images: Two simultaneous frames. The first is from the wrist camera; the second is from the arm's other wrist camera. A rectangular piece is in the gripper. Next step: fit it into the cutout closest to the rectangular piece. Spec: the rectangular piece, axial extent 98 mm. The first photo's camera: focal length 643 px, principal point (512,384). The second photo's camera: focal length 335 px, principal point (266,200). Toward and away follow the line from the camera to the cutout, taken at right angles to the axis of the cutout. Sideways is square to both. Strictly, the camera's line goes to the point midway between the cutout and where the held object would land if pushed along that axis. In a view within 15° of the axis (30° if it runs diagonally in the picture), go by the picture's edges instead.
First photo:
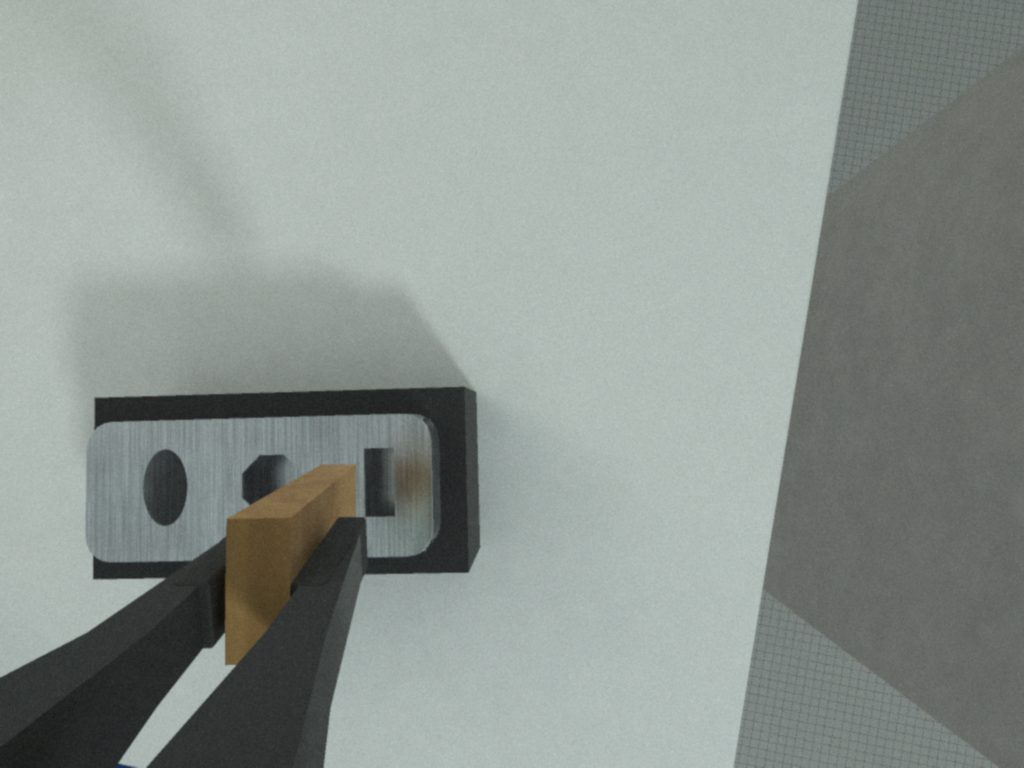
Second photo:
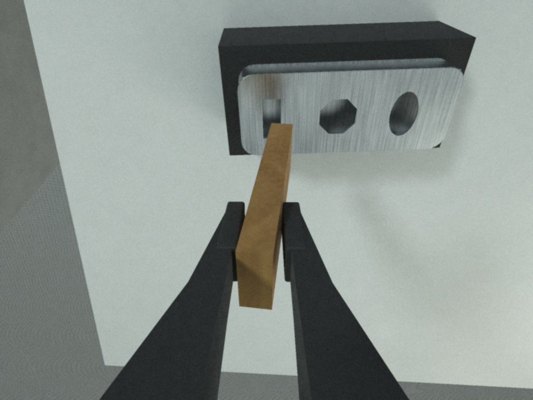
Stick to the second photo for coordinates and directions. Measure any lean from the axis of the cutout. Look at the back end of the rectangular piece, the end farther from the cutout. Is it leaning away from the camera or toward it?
Toward it
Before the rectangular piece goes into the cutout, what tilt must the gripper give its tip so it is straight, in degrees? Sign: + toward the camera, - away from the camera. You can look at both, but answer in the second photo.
+3°
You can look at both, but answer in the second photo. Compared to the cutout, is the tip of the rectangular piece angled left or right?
Right.
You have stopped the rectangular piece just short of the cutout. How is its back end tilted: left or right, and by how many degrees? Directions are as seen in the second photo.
Left, 9°
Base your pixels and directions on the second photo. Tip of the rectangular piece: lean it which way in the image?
Left
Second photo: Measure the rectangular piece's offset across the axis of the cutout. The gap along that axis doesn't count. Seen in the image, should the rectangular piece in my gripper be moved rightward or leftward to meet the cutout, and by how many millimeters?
Leftward, 4 mm
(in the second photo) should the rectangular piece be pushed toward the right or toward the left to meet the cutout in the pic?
toward the left
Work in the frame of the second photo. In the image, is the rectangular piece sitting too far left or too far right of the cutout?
Right
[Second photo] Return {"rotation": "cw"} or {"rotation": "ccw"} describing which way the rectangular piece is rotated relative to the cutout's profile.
{"rotation": "cw"}
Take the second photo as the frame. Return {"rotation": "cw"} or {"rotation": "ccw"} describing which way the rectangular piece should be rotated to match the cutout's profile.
{"rotation": "ccw"}
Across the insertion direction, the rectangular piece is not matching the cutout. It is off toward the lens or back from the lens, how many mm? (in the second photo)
Toward the lens, 3 mm.
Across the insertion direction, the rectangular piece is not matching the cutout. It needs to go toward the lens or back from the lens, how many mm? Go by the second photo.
Back from the lens, 3 mm.
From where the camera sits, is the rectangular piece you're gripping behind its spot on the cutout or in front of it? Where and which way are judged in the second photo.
In front
